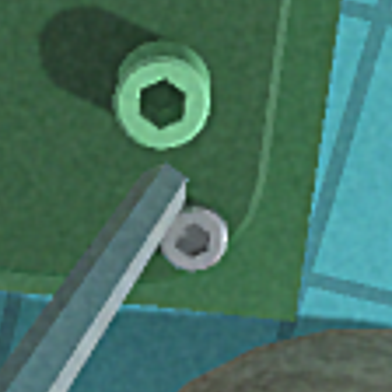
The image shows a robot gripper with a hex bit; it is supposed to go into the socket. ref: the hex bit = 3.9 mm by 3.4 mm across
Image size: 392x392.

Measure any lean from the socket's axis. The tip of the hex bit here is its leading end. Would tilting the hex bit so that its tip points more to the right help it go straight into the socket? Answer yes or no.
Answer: no

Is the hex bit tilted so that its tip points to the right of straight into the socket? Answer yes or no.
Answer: yes

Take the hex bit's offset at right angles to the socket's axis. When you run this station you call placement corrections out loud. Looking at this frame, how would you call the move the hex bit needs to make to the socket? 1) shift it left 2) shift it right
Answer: 1

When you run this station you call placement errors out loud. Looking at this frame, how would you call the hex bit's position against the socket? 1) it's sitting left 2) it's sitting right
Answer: 2

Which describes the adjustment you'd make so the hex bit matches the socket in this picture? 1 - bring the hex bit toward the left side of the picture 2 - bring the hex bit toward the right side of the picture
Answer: 1

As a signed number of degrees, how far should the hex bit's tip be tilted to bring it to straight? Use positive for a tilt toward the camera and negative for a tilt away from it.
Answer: +5.4°

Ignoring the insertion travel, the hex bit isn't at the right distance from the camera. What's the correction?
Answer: Bring it closer to the camera.
